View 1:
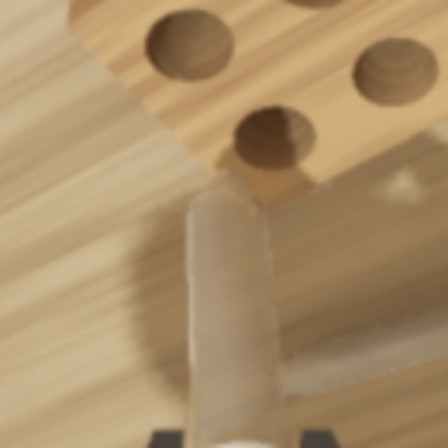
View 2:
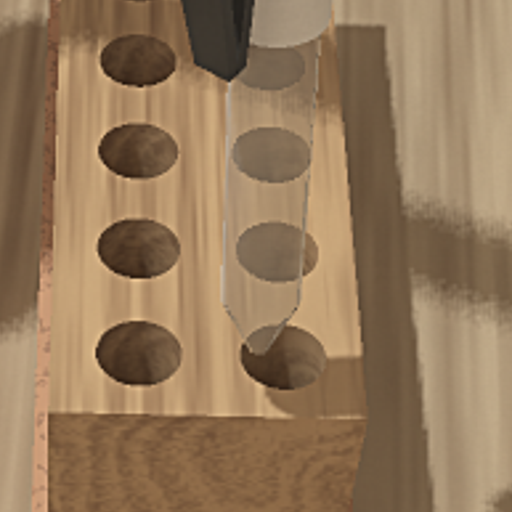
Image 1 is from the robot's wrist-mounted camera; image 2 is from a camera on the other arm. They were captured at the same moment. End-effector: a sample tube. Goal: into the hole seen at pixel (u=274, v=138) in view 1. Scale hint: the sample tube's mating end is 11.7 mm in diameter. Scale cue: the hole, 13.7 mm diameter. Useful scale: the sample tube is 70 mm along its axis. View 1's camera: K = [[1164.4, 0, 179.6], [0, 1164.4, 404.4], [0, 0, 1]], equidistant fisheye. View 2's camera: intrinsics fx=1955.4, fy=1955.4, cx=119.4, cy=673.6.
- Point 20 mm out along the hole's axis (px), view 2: [296, 266]
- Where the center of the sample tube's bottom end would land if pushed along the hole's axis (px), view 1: [222, 138]

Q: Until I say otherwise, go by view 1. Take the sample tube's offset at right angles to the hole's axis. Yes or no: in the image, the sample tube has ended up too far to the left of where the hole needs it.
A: Yes

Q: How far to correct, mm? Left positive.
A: -8 mm
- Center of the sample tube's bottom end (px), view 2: [258, 347]

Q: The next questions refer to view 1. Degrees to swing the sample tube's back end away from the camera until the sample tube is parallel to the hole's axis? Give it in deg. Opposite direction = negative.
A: +4
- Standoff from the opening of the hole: 9 mm
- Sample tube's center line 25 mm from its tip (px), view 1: [230, 284]
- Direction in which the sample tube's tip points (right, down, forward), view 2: [0.02, 0.58, 0.82]
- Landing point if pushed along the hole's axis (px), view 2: [252, 388]
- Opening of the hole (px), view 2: [283, 356]
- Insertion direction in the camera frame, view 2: [-0.03, 0.54, 0.84]
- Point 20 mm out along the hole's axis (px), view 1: [282, 223]
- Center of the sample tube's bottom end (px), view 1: [224, 176]
